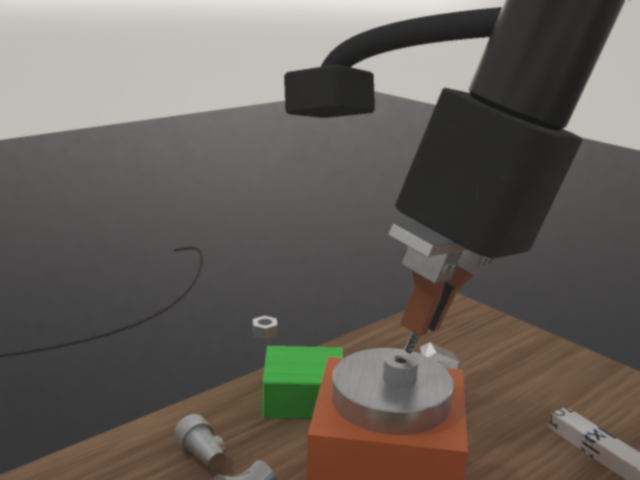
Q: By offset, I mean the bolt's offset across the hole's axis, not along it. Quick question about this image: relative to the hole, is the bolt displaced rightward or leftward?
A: It's displaced rightward.
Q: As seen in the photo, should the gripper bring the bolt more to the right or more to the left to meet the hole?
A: It should bring it more to the left.
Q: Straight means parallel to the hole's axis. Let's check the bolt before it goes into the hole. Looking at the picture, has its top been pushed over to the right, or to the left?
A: Right
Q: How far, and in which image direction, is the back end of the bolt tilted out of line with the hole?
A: 18° to the right
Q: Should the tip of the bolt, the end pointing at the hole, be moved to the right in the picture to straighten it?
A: Yes
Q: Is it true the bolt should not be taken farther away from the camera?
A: Yes
